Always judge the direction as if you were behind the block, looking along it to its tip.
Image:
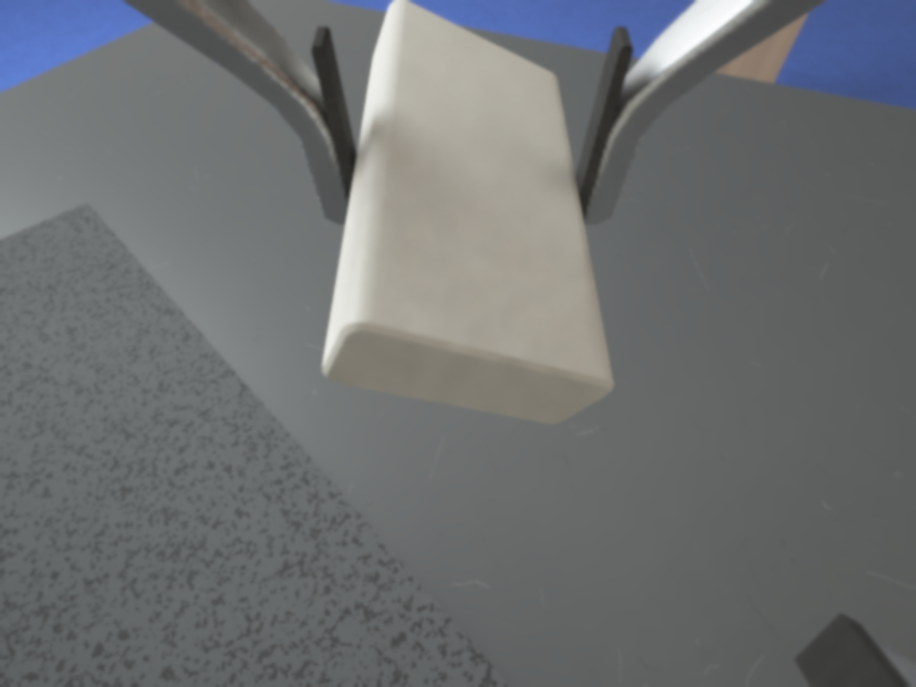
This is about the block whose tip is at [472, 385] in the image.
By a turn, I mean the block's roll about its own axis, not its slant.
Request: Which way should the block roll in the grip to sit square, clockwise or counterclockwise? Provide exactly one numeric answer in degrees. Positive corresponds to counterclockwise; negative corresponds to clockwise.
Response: -25
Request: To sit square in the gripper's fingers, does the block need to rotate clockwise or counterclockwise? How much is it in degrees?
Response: Clockwise, 25°
